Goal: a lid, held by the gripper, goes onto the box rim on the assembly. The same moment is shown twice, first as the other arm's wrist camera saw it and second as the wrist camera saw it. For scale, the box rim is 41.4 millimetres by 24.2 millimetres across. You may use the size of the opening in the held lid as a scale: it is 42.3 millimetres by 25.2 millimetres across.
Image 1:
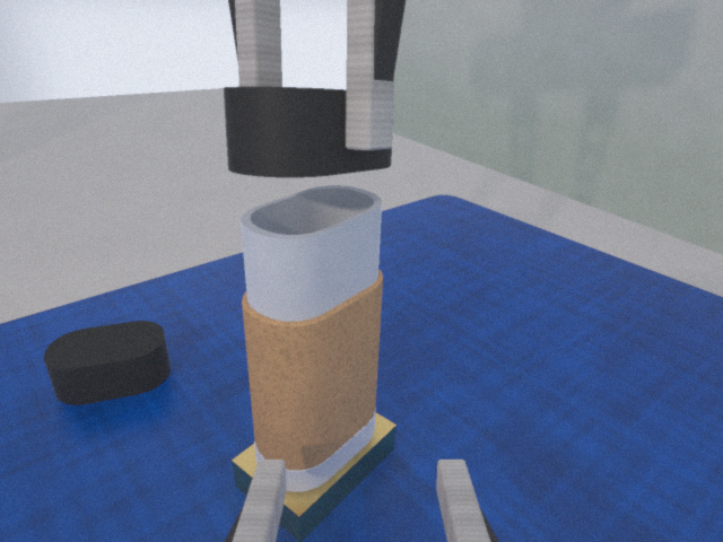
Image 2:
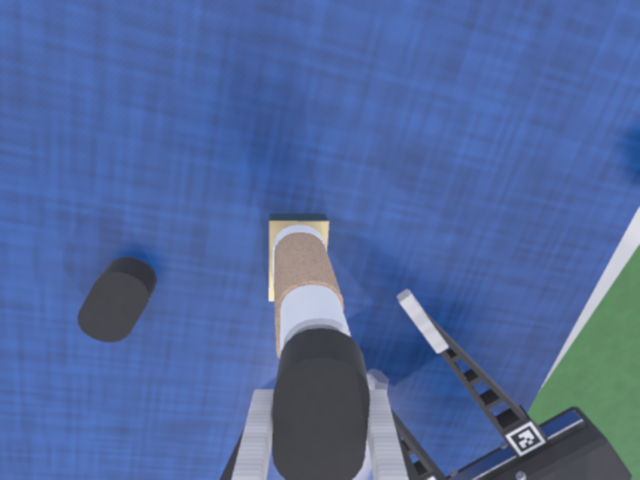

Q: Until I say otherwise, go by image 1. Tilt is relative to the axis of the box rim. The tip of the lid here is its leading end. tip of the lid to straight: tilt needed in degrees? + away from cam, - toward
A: +11°
